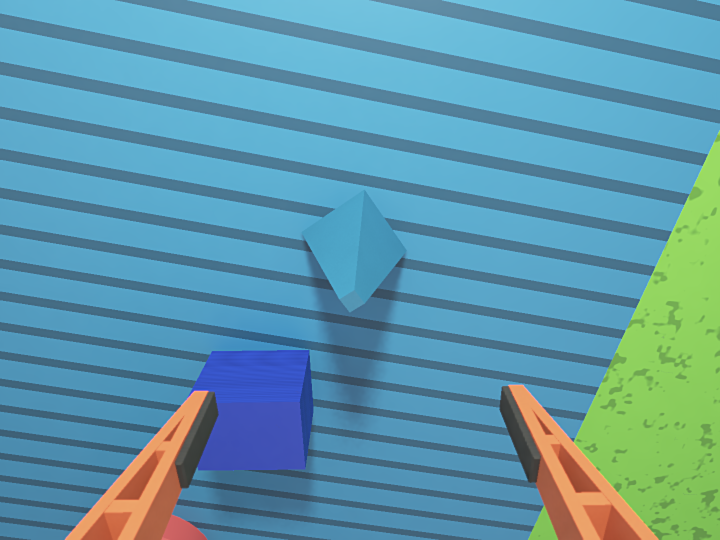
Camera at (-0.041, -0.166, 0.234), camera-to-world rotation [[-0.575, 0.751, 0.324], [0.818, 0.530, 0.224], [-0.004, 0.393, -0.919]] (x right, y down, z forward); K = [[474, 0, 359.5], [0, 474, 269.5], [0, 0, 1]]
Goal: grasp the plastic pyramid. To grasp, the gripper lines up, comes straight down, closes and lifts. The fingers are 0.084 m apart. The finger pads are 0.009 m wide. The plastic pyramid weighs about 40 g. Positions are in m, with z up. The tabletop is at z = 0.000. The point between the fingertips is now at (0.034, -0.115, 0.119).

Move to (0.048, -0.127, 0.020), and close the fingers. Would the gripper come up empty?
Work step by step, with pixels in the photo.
Open fingertips: (239, 278) and (408, 275)
Their height above the table: 0.020 m
Way in: clear.
The fingers overlap it by 0.042 m from their tips.
They meet a corner or a slope.
That's too steep for friction to hold.
Answer: Yes.
